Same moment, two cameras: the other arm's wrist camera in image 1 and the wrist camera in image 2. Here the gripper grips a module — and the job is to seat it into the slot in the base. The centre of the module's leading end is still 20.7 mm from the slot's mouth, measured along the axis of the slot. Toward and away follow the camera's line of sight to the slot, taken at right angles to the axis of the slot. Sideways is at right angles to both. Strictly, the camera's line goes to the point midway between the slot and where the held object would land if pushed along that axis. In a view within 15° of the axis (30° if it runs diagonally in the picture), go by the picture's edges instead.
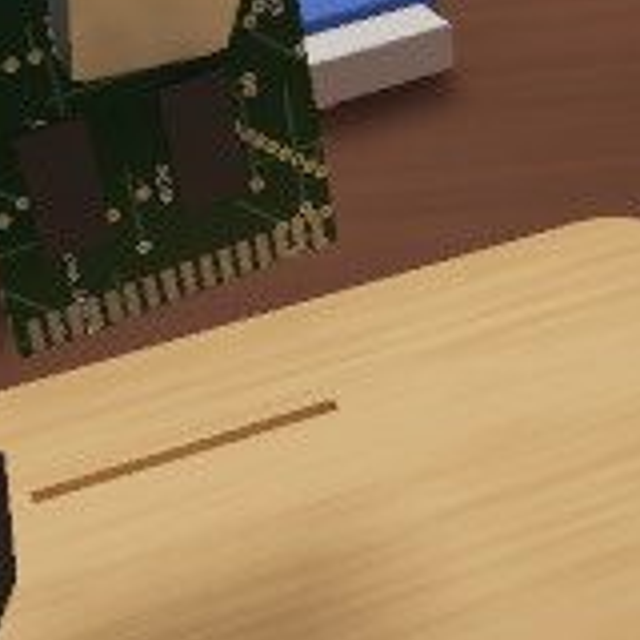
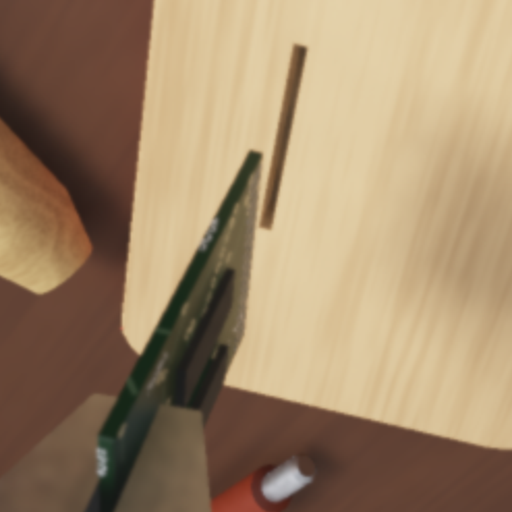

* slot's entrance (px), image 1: (187, 450)
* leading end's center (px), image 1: (180, 295)
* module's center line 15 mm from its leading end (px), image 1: (151, 165)
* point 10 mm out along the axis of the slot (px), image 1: (177, 375)
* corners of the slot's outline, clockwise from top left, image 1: (29, 492), (333, 398), (340, 409), (34, 503)
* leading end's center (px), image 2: (247, 247)
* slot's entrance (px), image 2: (281, 142)
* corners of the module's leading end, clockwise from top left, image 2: (250, 147), (264, 151), (245, 333), (233, 330)
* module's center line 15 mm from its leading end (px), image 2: (198, 348)
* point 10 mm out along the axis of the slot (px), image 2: (260, 191)
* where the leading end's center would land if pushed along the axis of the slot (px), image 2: (293, 139)
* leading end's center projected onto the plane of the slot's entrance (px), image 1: (201, 455)
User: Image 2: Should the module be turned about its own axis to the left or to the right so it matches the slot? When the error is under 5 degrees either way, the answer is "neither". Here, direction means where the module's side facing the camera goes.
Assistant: neither
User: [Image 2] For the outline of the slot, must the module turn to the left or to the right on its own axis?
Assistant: right
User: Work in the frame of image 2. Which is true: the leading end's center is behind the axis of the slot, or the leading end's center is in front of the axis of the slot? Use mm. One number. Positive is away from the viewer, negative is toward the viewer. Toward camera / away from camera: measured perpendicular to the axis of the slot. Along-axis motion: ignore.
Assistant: -1.2
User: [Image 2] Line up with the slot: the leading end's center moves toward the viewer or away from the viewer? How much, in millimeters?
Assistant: away, 1.2 mm
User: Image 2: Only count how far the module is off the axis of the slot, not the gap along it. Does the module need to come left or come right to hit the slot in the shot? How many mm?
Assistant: Left, 1.3 mm
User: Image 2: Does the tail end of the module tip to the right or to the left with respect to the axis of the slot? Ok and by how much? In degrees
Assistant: left, 2 degrees
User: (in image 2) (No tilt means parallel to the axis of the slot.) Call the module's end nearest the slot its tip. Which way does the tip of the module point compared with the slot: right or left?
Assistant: Right
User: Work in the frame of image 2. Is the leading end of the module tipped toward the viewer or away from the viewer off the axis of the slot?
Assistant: toward
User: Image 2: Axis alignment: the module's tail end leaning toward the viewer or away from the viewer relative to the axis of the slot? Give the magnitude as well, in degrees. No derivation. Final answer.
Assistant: away, 4 degrees
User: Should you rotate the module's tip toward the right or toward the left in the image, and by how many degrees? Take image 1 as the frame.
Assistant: Toward the left, 4°
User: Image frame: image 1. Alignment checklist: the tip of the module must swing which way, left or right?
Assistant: left
